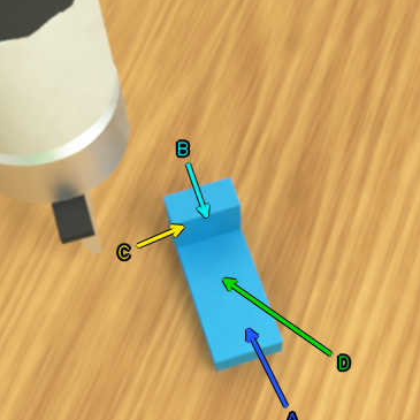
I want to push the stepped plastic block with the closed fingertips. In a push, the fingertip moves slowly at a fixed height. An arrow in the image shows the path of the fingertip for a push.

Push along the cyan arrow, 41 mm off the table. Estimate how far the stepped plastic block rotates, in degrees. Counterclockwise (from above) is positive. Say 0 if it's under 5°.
0
